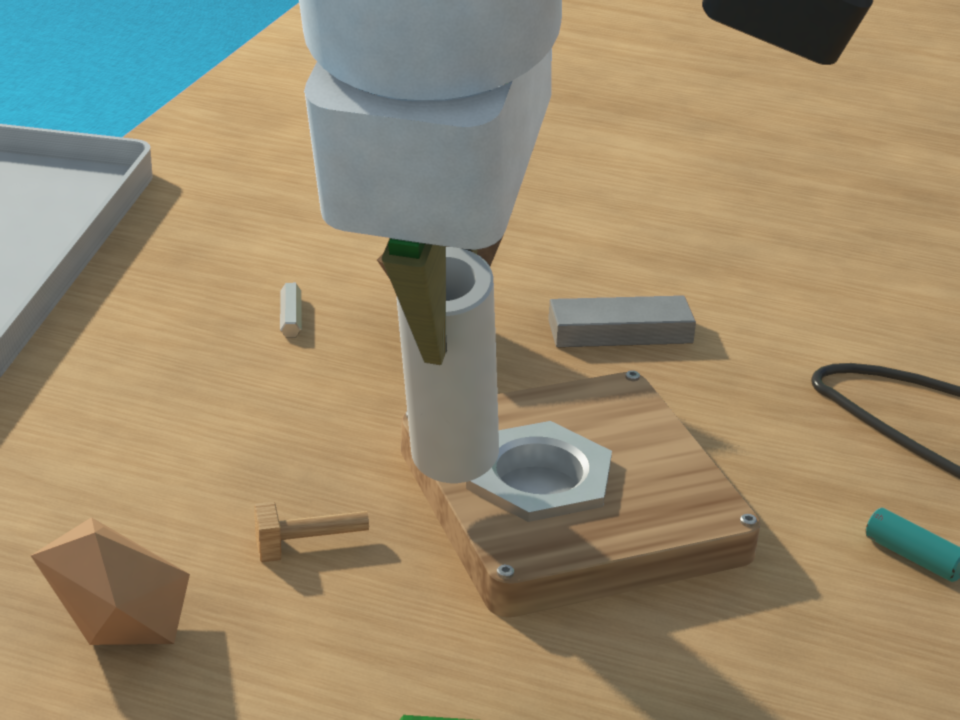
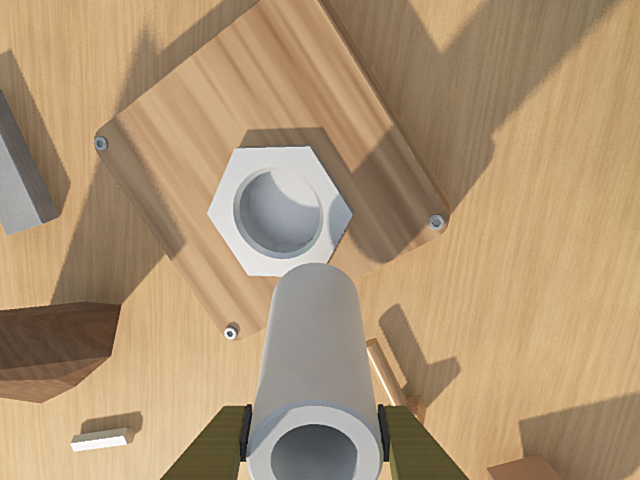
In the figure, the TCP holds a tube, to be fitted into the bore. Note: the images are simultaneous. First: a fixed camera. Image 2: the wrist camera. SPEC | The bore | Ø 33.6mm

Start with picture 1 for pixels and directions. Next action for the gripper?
Tilt the tube's rear end 3° right and 15° to the far side, pivoting on its leading end. Shift the tube 32.4 mm right and 13.6 mm to the far side. Then guide it straight in.
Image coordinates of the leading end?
(455, 448)
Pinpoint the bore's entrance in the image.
(540, 464)
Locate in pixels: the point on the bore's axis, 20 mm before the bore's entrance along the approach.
(543, 421)
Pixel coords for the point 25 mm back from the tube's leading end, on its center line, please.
(452, 404)
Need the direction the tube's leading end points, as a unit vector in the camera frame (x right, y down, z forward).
[0.03, 0.67, 0.74]
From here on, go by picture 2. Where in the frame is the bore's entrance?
(277, 214)
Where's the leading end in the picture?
(315, 303)
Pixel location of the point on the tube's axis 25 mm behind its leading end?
(315, 334)
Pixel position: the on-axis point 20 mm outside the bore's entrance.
(259, 229)
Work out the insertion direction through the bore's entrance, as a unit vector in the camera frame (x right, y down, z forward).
[0.26, -0.31, 0.91]
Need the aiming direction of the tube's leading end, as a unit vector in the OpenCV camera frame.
[0.00, -0.32, 0.95]
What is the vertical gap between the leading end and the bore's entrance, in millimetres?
15.1
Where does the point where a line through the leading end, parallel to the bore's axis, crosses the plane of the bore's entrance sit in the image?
(325, 287)
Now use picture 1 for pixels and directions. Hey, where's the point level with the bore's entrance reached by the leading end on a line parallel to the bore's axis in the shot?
(453, 481)
